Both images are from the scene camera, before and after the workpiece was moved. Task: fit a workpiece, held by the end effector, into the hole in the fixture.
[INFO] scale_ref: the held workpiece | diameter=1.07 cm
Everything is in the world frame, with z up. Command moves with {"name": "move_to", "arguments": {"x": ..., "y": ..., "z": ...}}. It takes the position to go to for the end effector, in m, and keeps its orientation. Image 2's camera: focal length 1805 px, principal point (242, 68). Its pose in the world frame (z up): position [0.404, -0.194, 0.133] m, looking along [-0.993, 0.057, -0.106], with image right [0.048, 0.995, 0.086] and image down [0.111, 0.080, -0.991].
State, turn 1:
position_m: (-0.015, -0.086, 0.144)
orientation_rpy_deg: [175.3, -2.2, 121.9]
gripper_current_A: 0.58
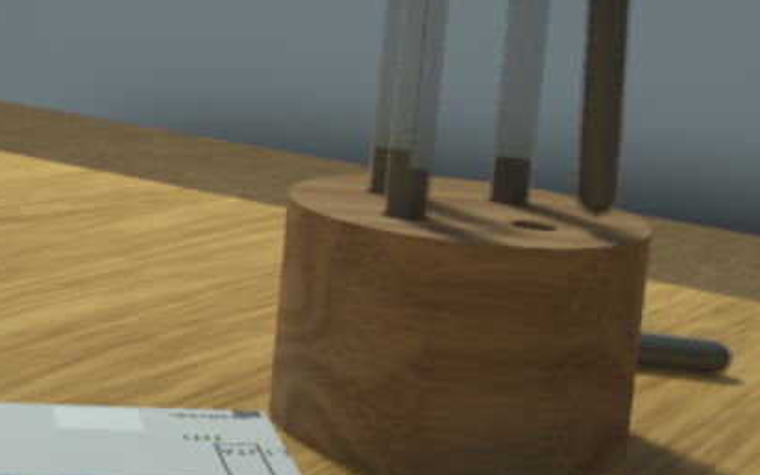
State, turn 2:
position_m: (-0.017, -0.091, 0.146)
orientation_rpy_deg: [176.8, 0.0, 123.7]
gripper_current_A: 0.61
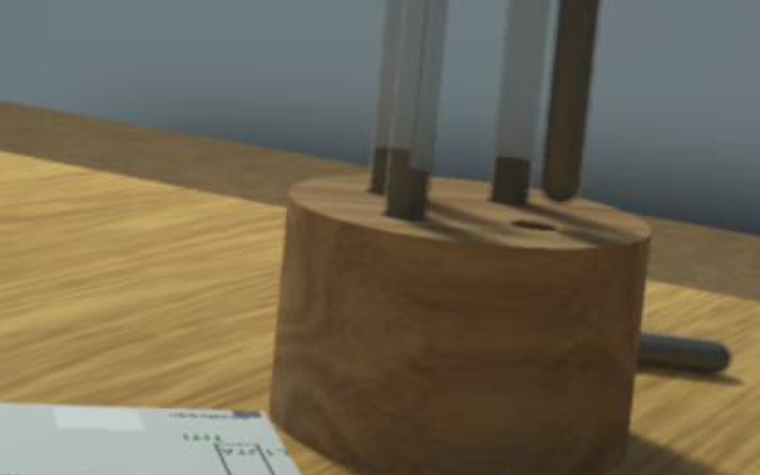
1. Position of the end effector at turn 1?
(-0.015, -0.086, 0.144)
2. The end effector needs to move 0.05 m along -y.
{"name": "move_to", "arguments": {"x": -0.017, "y": -0.141, "z": 0.146}}
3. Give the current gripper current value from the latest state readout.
0.61 A
